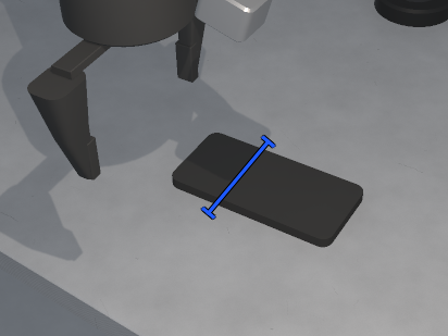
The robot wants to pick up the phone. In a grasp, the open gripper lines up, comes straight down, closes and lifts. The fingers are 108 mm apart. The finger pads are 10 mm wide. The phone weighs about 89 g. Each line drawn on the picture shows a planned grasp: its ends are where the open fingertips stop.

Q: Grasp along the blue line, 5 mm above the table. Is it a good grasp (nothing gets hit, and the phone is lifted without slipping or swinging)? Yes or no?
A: Yes
